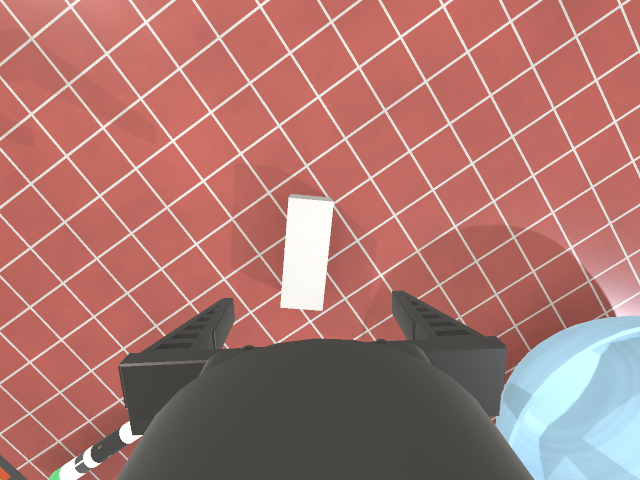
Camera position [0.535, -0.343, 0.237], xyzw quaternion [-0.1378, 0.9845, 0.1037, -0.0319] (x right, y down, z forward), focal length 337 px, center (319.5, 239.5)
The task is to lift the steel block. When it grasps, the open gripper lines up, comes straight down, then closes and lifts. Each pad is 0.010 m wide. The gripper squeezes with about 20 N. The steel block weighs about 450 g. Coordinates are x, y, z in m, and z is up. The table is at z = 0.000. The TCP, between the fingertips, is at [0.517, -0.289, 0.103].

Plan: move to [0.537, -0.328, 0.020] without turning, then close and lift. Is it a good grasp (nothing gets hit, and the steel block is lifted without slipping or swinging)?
No

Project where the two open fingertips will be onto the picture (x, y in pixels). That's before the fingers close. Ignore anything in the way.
[246, 191] and [351, 188]

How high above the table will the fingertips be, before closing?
0.020 m
